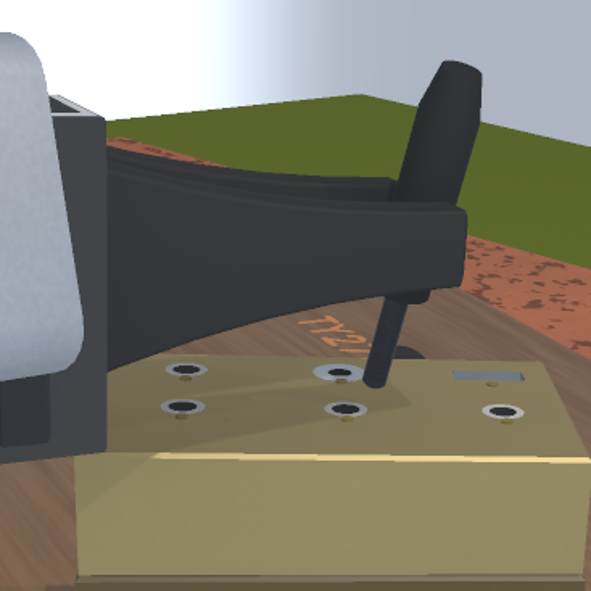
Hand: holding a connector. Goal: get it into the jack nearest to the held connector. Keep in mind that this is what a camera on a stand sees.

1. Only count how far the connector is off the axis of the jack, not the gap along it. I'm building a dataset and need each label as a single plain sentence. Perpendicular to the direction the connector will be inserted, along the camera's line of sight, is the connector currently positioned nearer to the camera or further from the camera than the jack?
It is positioned further from the camera.
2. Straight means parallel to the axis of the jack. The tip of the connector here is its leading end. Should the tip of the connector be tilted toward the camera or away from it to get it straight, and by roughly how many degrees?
Toward the camera, 10.7°
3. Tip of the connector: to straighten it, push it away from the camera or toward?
Toward
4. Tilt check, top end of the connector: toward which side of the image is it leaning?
Right
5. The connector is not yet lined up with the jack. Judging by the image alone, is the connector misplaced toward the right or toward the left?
Toward the right
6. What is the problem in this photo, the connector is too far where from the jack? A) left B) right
B
